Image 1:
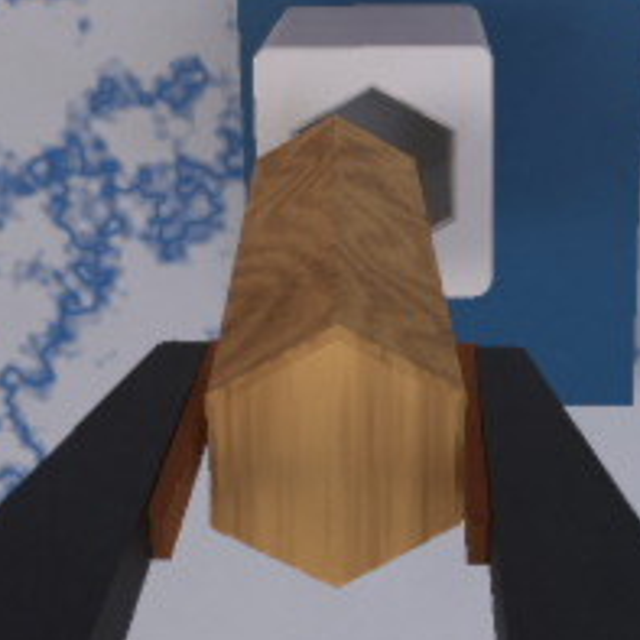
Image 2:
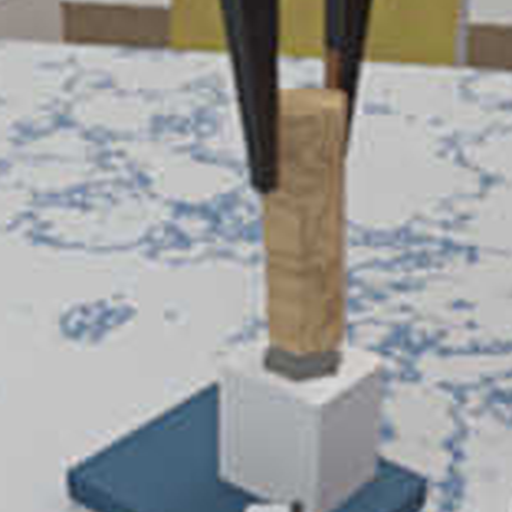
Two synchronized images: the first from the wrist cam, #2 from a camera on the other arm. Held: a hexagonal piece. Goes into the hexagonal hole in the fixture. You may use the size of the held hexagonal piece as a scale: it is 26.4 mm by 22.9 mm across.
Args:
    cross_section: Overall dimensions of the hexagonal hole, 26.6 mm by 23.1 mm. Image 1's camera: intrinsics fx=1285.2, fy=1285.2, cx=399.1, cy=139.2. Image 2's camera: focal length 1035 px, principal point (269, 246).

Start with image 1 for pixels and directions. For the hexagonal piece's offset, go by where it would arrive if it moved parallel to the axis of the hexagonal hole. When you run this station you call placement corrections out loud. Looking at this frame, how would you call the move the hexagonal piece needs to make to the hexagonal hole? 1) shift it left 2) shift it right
2
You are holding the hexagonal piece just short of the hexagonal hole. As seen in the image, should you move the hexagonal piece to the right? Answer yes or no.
Yes
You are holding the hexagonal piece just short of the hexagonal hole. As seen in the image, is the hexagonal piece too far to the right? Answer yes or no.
No
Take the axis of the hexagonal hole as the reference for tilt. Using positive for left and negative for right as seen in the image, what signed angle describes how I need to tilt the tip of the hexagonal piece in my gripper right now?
-4°
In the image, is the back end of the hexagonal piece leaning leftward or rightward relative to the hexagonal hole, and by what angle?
Rightward, 4°
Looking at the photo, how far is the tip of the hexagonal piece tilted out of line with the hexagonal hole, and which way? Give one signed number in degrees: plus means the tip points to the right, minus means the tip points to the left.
-4°
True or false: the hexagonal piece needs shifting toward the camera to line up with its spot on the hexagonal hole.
True
